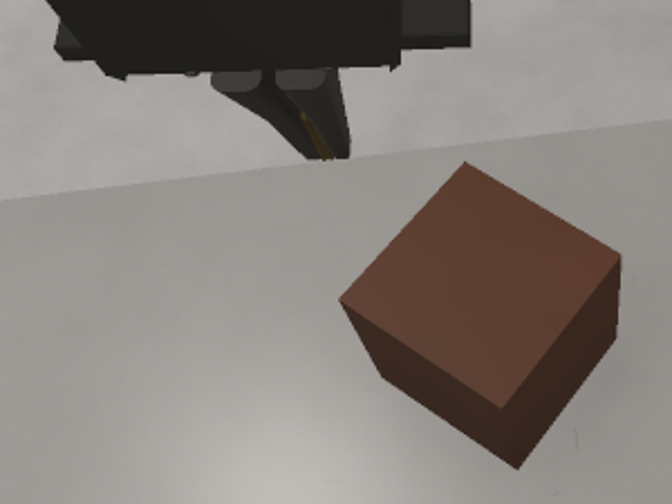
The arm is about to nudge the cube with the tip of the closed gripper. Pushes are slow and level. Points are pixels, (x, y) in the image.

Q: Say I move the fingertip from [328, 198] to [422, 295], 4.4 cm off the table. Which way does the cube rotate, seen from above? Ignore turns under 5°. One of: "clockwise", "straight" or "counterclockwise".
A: counterclockwise
